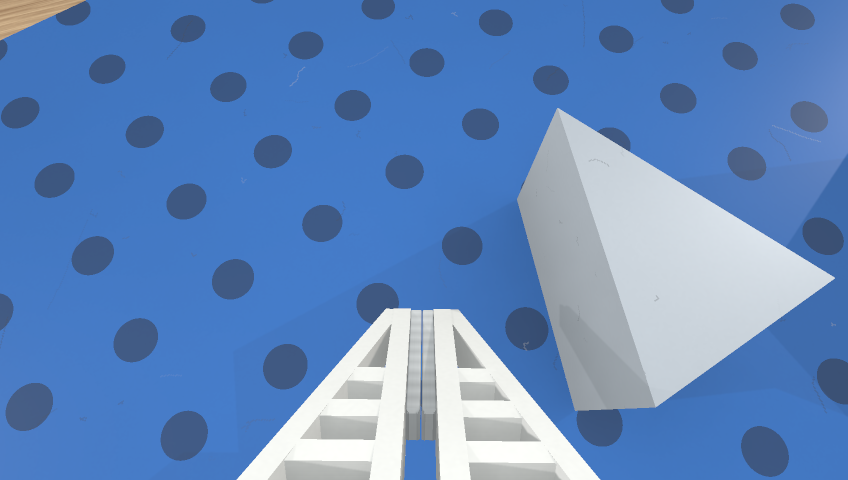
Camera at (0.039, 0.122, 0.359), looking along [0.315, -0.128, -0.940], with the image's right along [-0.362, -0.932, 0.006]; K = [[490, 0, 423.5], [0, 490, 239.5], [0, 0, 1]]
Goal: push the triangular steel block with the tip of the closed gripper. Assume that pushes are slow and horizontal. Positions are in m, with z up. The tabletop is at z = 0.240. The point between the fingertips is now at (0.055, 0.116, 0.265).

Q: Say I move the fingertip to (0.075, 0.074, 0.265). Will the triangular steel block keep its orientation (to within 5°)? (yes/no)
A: no

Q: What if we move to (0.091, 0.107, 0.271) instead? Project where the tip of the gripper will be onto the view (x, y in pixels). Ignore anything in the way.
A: (399, 141)
